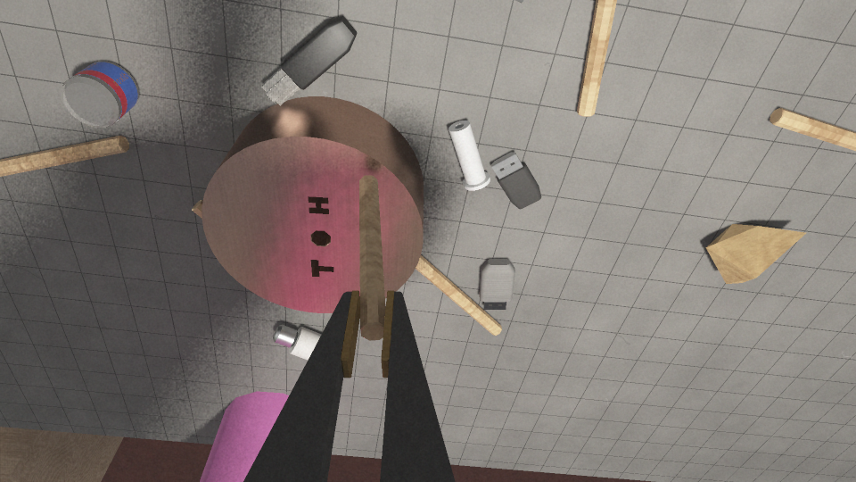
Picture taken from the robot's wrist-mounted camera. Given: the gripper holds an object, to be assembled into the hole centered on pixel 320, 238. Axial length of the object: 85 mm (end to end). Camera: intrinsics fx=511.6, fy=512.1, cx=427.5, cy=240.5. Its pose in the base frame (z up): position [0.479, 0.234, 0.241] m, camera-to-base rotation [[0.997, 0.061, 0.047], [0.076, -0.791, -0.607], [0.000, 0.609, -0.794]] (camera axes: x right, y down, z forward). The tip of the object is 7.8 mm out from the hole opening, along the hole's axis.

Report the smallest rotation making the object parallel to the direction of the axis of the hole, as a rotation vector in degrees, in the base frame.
[0, -6, 0]

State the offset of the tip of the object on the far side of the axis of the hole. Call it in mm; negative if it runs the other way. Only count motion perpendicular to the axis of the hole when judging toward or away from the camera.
-42.0

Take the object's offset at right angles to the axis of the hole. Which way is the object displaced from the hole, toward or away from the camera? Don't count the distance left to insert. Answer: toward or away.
toward

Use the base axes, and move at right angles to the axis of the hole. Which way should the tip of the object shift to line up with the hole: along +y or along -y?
-y

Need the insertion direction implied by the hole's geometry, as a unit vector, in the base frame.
[0.00, 0.00, -1.00]

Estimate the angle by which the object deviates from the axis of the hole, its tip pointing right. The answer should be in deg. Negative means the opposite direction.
-6

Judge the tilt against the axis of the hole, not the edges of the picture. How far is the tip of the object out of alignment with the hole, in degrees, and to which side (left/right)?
6 degrees, left

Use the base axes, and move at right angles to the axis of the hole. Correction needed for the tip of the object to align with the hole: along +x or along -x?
-x
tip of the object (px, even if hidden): (368, 182)
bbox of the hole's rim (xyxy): [311, 231, 330, 246]
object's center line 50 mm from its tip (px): (371, 257)
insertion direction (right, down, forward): [0.00, -0.61, 0.79]
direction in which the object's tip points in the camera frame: [-0.11, -0.62, 0.78]
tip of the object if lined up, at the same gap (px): (318, 248)
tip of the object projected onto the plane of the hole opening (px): (370, 173)
